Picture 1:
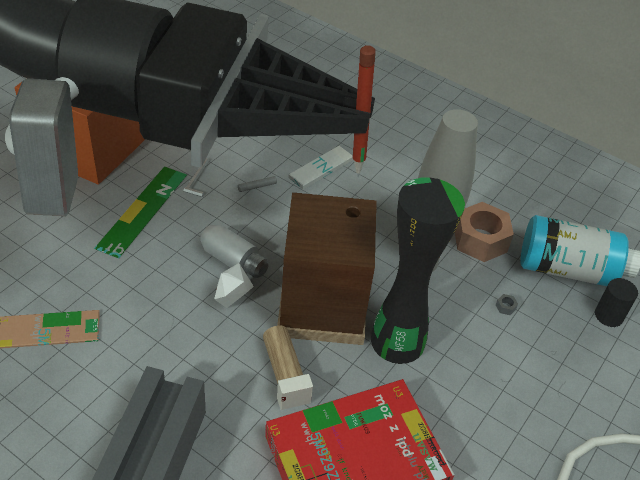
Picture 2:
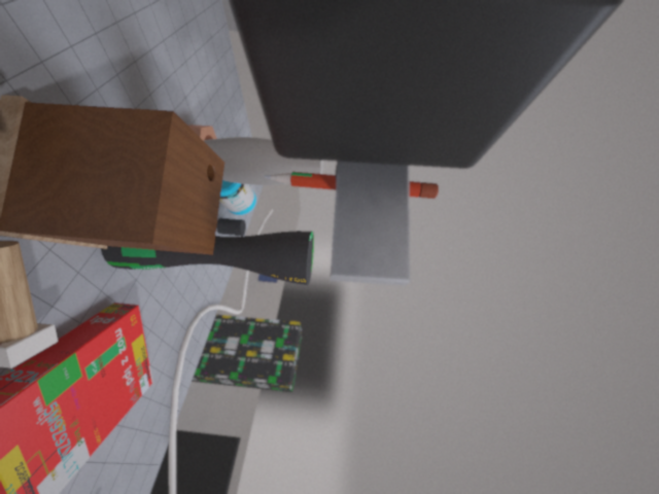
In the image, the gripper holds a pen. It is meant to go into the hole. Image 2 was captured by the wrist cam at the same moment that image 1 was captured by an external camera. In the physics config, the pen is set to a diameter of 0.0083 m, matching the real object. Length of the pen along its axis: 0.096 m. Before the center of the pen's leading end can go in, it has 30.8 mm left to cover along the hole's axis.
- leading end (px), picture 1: (357, 177)
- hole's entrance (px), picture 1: (352, 211)
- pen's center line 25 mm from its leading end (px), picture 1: (360, 147)
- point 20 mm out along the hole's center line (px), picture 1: (356, 189)
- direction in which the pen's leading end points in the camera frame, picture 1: [-0.02, 0.66, 0.75]
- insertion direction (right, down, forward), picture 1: [-0.07, 0.68, 0.73]
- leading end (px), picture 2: (264, 176)
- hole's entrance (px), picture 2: (211, 172)
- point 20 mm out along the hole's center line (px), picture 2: (245, 175)
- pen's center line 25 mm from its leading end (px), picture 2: (307, 180)
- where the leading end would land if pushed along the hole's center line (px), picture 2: (211, 172)
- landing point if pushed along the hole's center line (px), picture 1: (352, 211)
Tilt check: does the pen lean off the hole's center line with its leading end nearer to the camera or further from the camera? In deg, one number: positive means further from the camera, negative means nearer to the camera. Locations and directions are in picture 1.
2
